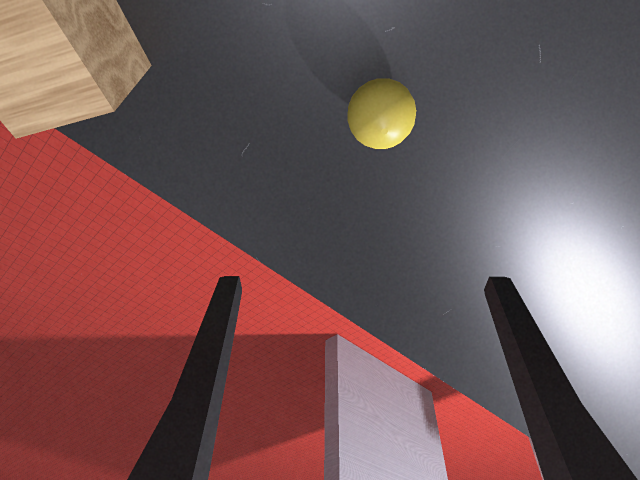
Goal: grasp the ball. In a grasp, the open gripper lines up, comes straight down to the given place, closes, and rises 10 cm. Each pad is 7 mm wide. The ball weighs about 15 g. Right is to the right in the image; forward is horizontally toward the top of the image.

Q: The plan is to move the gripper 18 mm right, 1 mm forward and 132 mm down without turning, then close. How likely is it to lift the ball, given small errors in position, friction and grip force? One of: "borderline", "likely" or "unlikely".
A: borderline

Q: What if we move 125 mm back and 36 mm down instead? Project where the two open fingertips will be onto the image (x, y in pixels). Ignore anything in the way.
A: (279, 377) and (408, 378)

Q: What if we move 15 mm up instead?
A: (233, 323) and (502, 325)
